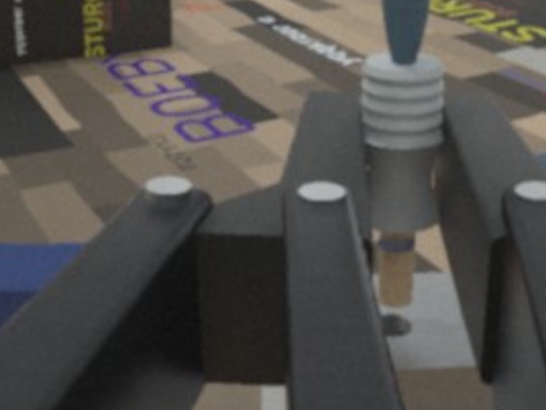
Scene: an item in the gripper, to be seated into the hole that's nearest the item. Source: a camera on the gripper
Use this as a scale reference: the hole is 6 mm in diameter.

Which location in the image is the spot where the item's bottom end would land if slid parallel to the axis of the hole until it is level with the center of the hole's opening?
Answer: x=393, y=330

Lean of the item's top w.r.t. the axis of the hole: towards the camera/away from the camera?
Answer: away

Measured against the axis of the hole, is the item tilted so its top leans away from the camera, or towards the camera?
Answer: away

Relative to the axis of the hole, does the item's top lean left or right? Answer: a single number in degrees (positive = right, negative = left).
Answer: -1

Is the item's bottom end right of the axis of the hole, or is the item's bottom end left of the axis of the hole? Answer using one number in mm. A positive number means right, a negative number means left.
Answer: +0.2

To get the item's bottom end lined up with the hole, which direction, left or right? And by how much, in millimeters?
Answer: left, 0.2 mm

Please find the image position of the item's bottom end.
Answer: x=395, y=300

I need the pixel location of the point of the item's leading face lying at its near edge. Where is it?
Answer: x=394, y=308

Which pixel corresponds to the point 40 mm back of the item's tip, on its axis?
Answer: x=404, y=44

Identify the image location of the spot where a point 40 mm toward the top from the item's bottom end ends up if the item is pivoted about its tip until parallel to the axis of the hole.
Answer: x=409, y=50

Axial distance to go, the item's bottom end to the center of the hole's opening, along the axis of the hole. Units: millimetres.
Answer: 5.7 mm

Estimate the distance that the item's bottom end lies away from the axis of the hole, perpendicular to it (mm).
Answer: 1.4 mm
